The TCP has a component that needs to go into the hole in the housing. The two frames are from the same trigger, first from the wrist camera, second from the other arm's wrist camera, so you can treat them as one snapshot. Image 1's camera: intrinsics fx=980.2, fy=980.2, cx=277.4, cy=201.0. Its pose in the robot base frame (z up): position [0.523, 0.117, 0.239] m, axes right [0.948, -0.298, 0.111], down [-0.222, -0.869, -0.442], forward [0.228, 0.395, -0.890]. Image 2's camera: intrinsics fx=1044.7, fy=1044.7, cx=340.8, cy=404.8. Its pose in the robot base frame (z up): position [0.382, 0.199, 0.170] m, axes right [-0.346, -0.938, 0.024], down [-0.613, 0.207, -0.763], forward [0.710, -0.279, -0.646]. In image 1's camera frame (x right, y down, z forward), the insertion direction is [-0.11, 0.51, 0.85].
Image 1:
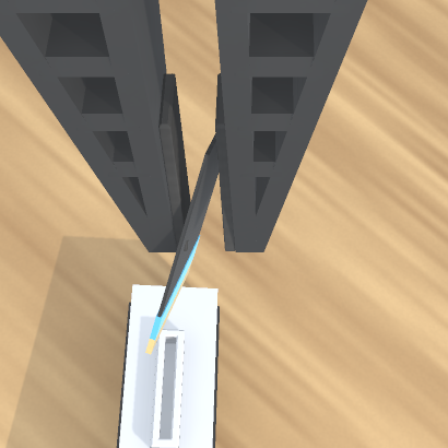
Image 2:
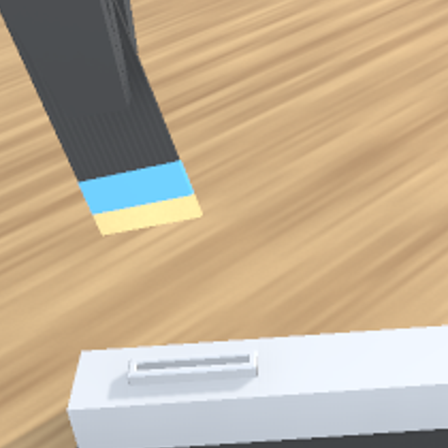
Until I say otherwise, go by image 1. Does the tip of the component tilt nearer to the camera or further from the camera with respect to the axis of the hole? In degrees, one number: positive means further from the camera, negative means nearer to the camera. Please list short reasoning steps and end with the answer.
If it were straight, the component would be seen about 25° from end-on
It's seen about 39° from end-on
Its rear end leans 39 - 25 = 14° further from the camera, so its tip points nearer to the camera
=> -14
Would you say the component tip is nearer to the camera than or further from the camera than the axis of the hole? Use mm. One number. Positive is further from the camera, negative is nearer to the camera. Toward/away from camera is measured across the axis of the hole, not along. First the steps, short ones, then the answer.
Image 1: tip at (168, 310), hole at (168, 385)
Image 2: tip at (151, 225), hole at (192, 362)
Let g be the gap along the axis, d the offset away from image 1's camera, and s the offset to the right in image 1
s ≈ -0.6 mm
In image 1 it looks 12.8 mm out along the axis: 0.35 g + 0.94 d = 12.8
In image 2 it looks 24.2 mm out along the axis: 0.8 g + 0.1 d + 0.59 s = 24.2
Solving: g = 30.4 mm, d = 2.3 mm
=> 2.3
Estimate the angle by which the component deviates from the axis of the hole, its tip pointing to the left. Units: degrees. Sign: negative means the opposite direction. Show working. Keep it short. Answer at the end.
Tip at (168, 310)
30 mm back along its center line: (204, 190)
If it were straight, that would be at (171, 225)
The difference has a component of 32.4 px to the right
At about 6.69 px/mm, that's 32.4 / 6.69 = 4.8 mm
Its rear end leans asin(4.8 / 30) = 9° that way, so its tip points to the left
=> 9
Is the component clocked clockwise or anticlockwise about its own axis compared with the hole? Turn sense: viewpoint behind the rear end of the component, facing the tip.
clockwise
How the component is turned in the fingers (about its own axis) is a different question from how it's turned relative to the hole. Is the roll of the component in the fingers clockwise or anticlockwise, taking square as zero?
clockwise
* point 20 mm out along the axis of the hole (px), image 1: (169, 346)
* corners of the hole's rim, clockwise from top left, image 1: (165, 335), (176, 336), (170, 438), (159, 438)
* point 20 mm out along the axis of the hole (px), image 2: (175, 273)
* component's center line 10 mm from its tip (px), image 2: (128, 171)
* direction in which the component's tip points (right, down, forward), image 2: [0.30, 0.81, 0.50]
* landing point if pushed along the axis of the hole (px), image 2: (179, 364)
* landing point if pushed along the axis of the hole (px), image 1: (165, 374)
